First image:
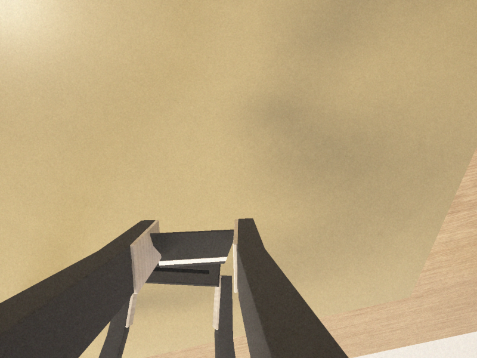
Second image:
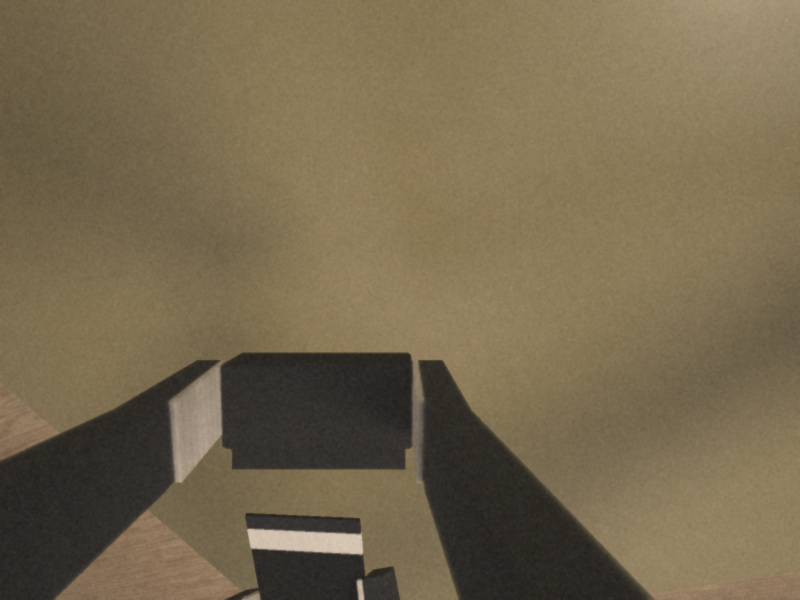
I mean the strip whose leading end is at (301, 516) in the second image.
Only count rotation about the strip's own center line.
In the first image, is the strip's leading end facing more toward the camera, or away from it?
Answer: away
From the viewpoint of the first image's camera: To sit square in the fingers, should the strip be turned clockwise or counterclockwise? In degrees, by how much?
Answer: clockwise, 6°
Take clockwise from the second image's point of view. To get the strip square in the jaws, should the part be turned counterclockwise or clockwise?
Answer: counterclockwise
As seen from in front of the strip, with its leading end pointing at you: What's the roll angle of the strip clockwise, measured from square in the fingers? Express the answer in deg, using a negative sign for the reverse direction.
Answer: +6
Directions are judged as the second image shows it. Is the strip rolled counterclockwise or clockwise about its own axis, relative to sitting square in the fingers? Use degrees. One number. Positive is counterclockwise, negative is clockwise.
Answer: -6
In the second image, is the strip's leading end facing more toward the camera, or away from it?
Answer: toward
